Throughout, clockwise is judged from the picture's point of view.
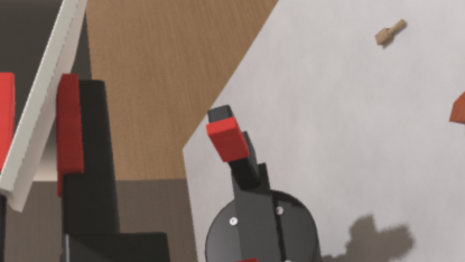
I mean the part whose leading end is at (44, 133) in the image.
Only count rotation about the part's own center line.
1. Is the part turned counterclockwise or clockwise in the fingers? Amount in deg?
18° clockwise
